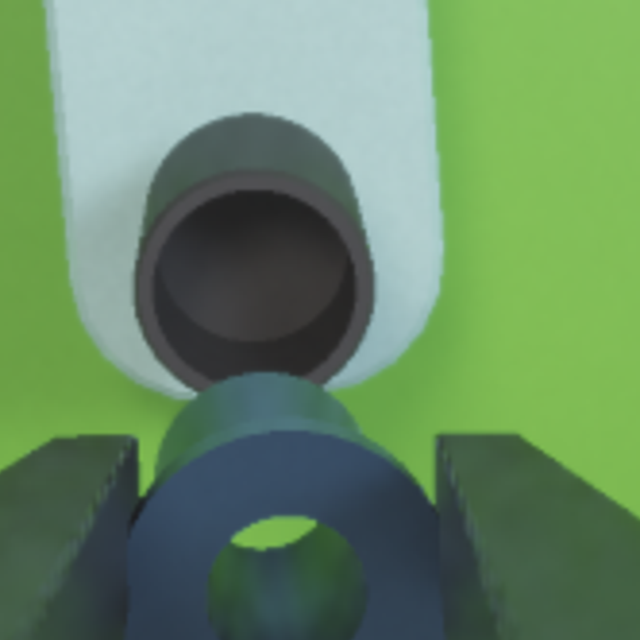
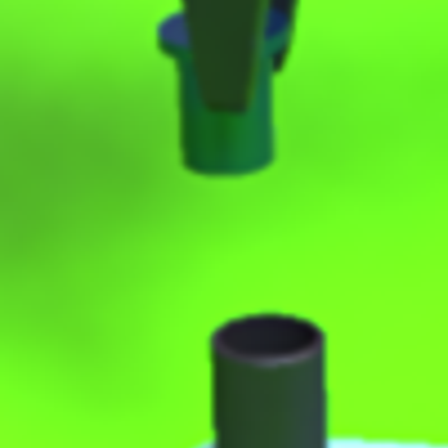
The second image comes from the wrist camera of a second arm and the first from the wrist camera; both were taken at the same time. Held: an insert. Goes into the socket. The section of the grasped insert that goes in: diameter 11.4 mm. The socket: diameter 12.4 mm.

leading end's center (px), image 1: [263, 479]
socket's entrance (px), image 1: [254, 289]
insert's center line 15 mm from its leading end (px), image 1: [284, 581]
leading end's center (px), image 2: [228, 158]
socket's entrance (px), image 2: [268, 335]
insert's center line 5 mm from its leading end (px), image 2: [226, 119]
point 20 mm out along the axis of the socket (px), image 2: [265, 185]
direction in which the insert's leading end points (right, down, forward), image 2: [0.07, 0.87, 0.49]
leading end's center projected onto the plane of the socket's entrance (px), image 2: [232, 333]
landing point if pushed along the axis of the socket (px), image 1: [258, 362]
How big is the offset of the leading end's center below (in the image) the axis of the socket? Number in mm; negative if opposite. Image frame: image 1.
4.5
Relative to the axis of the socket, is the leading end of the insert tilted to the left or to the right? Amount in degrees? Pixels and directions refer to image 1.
left, 3°
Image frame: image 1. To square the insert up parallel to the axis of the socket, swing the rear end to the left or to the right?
left
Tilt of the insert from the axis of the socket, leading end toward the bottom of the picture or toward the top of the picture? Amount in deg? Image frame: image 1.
0°
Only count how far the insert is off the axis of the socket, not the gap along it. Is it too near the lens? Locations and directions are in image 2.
No
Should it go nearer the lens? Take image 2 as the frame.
Yes
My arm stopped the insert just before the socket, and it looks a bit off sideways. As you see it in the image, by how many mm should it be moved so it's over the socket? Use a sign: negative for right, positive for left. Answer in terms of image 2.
-4.4 mm
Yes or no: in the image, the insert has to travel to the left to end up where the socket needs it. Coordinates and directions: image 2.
No
